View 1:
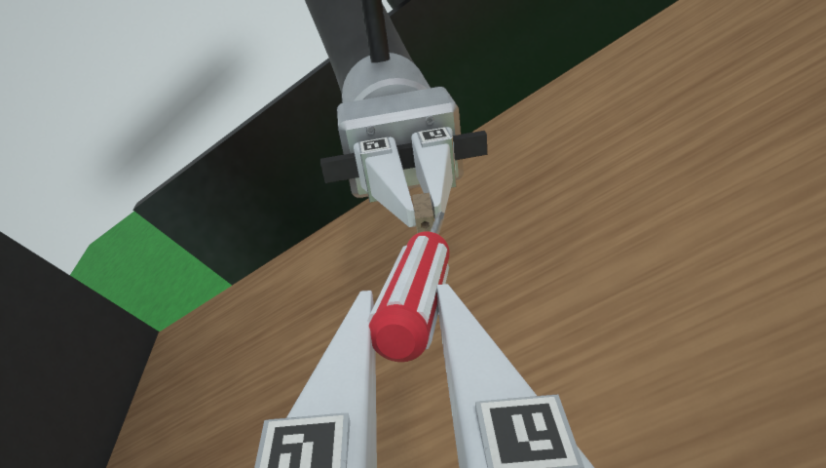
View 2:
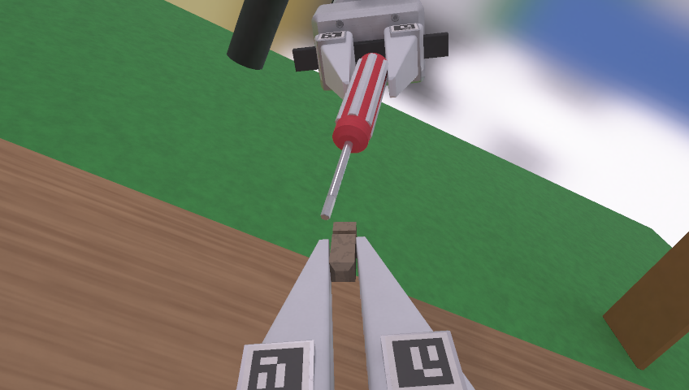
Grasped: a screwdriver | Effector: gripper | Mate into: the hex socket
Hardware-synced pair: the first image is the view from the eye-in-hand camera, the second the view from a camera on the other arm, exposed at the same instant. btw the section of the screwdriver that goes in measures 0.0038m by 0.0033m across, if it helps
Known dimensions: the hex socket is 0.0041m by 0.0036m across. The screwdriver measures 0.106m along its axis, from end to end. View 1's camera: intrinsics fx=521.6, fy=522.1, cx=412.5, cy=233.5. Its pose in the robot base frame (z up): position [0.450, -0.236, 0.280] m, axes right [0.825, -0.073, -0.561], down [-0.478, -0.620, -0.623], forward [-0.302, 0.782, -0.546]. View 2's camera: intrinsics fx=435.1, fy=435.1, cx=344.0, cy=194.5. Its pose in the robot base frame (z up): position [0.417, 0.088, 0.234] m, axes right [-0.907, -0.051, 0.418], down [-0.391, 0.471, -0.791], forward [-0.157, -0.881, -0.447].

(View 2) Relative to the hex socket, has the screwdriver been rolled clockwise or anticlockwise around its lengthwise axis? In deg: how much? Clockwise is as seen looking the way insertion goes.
Unclear from this view: somewhere between 24° clockwise and 7° anticlockwise. A closer look or another angle would help.
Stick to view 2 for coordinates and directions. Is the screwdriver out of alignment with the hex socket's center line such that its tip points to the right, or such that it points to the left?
Left
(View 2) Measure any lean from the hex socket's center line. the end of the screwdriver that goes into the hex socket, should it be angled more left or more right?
right
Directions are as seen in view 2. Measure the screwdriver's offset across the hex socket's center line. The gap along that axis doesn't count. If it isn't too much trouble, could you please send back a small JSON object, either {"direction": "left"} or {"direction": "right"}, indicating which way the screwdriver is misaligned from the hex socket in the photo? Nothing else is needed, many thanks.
{"direction": "left"}
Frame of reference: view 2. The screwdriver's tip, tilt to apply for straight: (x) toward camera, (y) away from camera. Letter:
x
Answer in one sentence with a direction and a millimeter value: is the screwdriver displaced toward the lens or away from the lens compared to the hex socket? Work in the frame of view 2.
It is displaced 4.0 mm toward the lens.
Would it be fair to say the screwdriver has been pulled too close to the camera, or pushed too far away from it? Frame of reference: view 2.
pulled
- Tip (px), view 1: (441, 215)
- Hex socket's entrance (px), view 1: (425, 225)
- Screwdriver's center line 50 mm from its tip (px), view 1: (425, 257)
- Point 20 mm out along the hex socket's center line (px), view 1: (428, 250)
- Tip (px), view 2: (324, 217)
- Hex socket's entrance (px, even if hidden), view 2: (345, 230)
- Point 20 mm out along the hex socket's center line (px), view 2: (347, 200)
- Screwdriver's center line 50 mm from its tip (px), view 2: (352, 131)
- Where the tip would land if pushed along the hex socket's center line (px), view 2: (324, 220)
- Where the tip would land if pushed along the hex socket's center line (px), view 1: (440, 213)
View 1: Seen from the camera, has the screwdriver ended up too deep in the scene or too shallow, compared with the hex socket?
Too shallow
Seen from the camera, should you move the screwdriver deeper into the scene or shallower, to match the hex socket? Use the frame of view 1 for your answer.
Deeper
